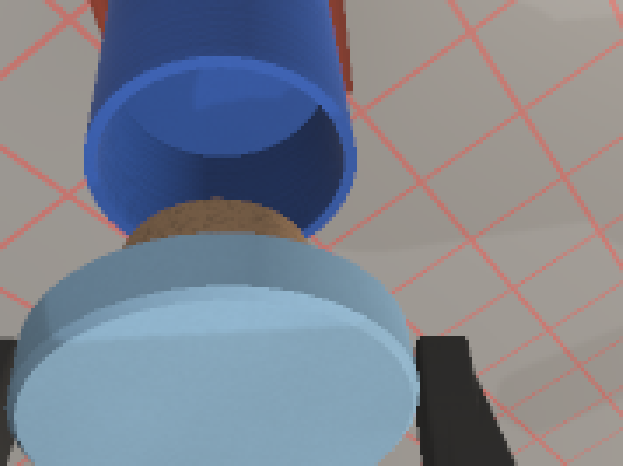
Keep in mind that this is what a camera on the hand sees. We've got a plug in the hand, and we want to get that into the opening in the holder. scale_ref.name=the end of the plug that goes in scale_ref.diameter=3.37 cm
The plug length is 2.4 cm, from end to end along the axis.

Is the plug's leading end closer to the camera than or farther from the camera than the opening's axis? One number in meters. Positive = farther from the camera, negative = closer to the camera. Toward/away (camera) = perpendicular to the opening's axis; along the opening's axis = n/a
0.0072
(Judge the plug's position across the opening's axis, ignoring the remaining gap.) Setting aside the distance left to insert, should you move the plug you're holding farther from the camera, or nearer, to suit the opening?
Nearer
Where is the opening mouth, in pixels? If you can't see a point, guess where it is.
(222, 169)
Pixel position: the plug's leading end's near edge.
(216, 198)
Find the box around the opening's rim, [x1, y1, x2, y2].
[97, 67, 344, 254]
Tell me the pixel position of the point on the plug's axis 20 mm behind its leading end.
(219, 392)
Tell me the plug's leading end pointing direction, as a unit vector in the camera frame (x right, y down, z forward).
[-0.11, -0.69, 0.71]
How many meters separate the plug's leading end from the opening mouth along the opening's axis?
0.0118 m
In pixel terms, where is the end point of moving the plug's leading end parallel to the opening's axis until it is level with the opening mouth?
(217, 207)
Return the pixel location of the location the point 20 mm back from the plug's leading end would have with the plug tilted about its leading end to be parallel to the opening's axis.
(218, 391)
